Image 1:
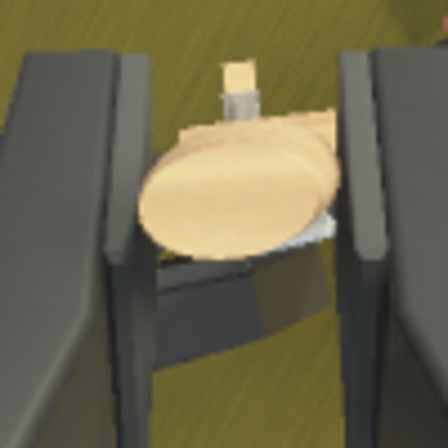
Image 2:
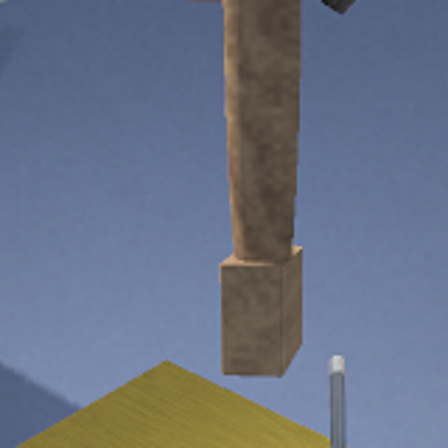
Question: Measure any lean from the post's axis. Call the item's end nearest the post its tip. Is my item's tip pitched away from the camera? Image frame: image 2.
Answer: Yes.

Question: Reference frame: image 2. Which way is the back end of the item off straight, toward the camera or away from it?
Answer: Toward the camera, by 2.8°.

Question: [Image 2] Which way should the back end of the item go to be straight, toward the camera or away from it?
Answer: Away from the camera, by 2.8°.

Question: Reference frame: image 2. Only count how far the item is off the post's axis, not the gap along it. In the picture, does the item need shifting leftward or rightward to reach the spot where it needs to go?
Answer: It needs shifting rightward.

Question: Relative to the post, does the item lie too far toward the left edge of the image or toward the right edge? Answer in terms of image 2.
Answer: It lies too far toward the left edge.
